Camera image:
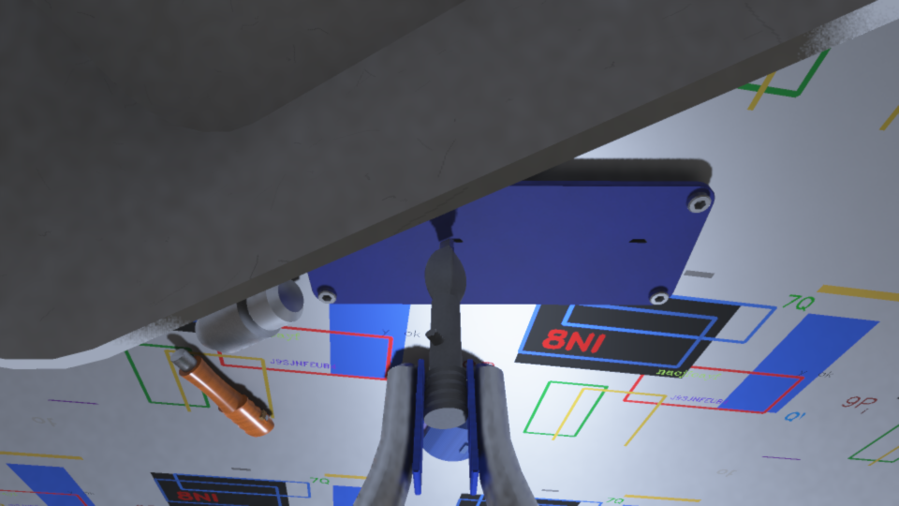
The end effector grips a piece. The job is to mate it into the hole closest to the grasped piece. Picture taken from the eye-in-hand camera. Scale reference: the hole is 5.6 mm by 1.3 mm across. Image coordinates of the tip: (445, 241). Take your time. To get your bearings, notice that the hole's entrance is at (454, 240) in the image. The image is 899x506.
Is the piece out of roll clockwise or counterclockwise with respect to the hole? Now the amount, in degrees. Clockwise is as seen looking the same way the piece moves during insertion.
29 deg counterclockwise
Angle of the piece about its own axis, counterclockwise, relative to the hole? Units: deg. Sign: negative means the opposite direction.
29
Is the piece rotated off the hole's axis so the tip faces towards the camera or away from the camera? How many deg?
0 deg
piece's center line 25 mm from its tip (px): (445, 298)
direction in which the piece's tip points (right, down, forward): [0.00, -0.65, 0.76]
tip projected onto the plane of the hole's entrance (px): (445, 239)
